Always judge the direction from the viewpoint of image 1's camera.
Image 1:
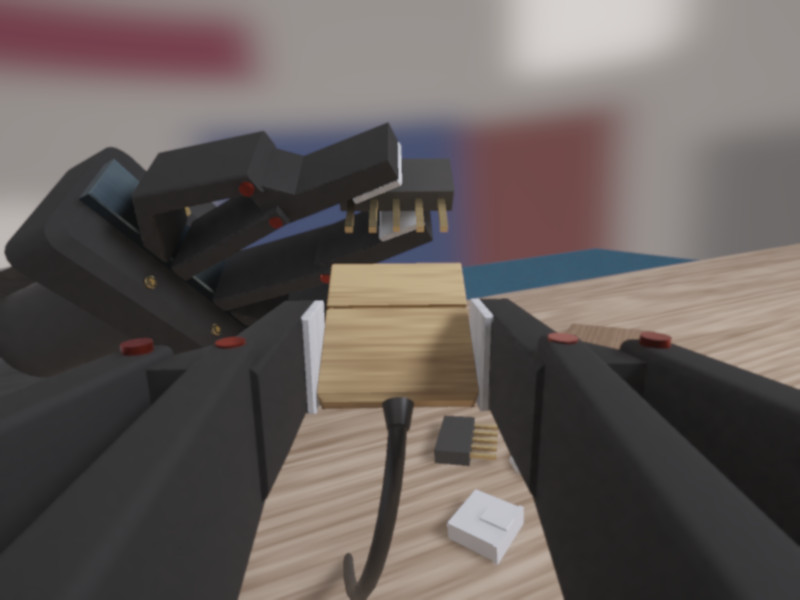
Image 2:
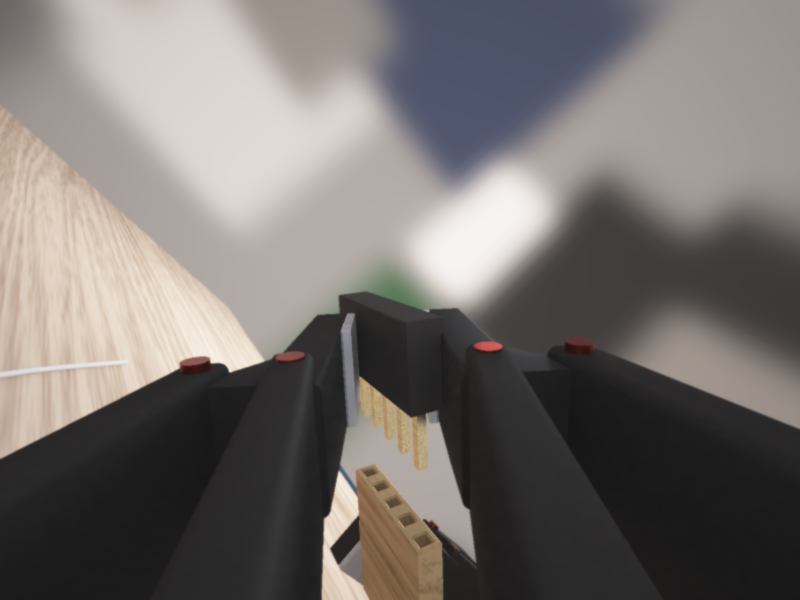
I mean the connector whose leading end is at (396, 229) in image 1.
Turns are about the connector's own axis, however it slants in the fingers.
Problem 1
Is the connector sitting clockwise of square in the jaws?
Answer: Yes

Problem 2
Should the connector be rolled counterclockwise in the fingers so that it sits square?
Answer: Yes
